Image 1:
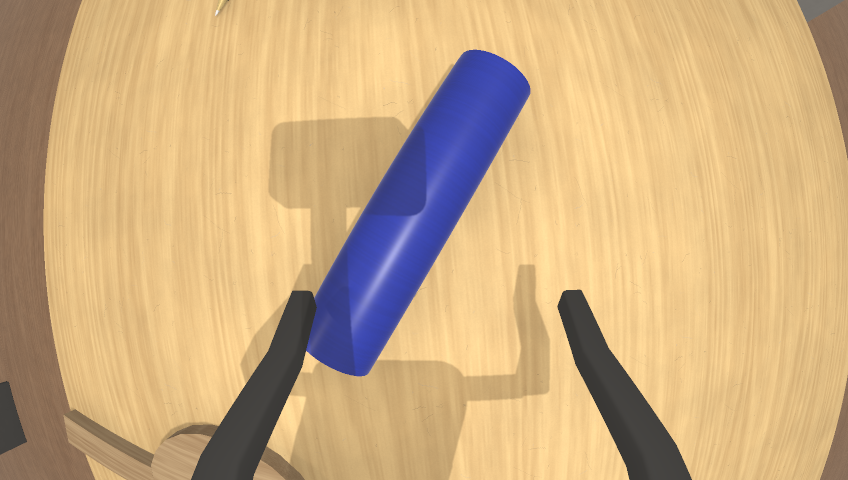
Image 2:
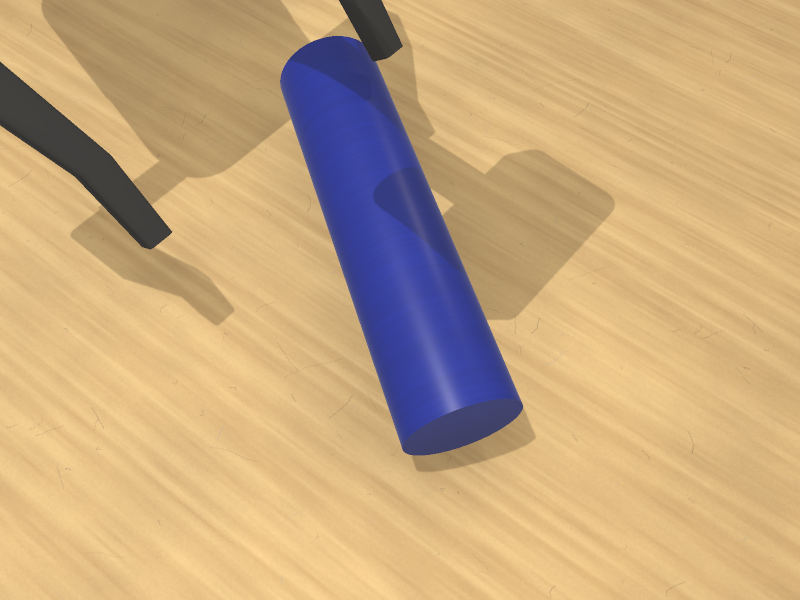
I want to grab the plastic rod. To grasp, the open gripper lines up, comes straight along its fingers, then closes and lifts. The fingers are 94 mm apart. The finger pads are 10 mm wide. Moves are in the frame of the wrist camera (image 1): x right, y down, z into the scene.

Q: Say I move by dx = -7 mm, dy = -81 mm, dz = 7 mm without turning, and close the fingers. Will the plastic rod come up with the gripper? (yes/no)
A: no

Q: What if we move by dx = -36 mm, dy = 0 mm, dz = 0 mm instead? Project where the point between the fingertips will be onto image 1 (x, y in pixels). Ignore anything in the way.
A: (342, 301)

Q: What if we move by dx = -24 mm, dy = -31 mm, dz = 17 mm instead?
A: (380, 221)
